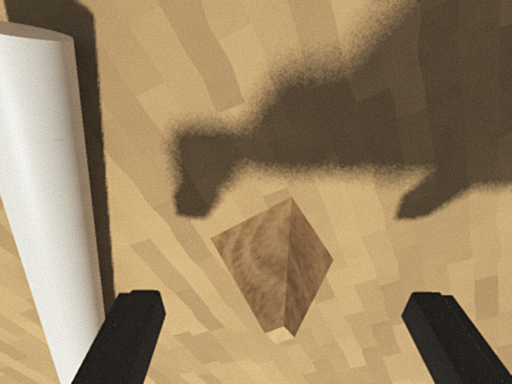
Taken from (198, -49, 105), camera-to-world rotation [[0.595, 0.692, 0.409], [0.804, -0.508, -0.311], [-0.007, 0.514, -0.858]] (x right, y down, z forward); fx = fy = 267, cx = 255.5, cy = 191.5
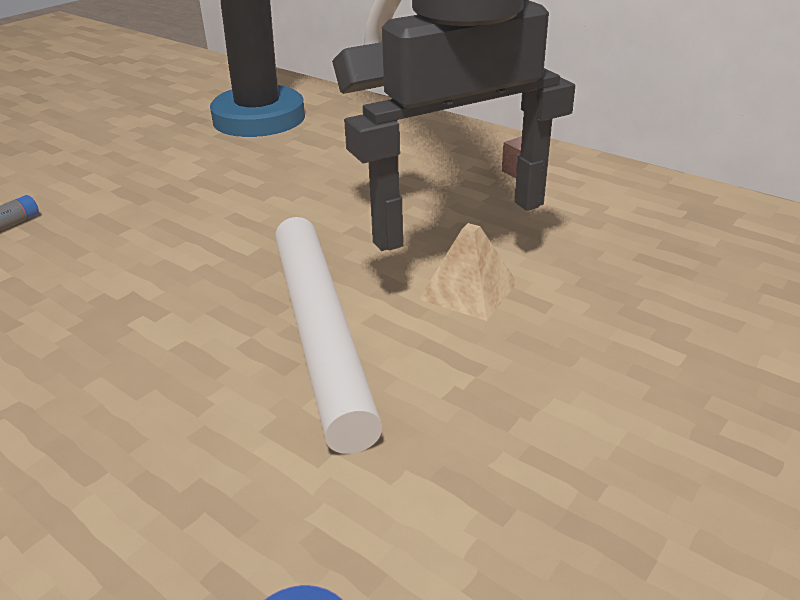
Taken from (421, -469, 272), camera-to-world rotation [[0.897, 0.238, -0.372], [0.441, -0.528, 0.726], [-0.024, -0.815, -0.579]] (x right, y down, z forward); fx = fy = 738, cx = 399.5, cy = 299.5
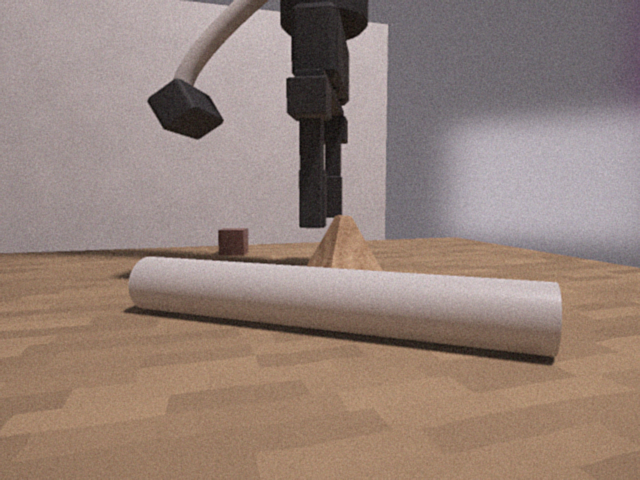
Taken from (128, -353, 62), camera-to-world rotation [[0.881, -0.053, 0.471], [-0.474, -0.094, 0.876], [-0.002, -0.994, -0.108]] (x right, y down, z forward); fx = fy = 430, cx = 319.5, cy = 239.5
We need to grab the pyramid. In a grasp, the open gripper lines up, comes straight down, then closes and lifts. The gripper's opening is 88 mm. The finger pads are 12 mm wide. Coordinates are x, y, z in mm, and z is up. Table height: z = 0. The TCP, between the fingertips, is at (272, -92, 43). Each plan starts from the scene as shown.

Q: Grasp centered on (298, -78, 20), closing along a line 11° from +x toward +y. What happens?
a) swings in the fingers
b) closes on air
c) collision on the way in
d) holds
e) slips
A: e

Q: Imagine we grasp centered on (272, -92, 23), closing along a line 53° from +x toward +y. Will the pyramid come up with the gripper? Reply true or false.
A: false

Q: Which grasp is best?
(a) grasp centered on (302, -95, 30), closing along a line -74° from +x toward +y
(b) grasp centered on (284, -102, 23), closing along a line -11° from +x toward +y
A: (b)
